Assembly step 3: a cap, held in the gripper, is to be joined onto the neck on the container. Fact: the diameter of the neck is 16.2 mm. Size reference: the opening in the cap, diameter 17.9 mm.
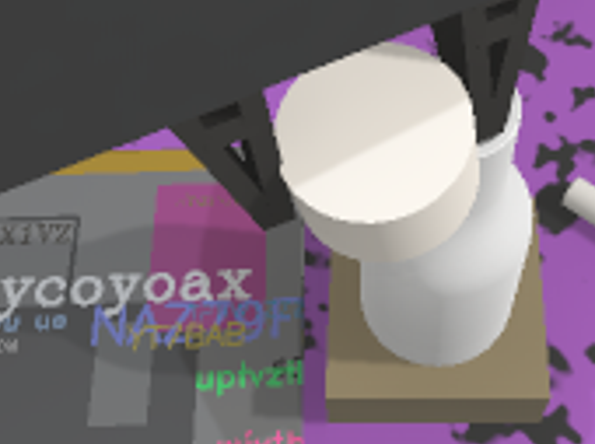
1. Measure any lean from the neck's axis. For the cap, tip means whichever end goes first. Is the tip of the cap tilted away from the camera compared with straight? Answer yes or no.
yes

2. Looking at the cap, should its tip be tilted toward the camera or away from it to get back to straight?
toward

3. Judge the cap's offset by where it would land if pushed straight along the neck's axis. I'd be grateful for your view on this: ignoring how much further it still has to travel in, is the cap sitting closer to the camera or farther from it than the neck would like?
closer

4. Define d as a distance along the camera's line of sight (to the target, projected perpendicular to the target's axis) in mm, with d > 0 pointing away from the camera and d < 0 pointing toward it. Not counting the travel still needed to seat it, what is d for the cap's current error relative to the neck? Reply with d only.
-15

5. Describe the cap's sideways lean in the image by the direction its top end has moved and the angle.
Left, 7°

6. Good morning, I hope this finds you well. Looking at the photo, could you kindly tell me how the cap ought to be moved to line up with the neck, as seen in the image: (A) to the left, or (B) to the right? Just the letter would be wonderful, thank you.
B
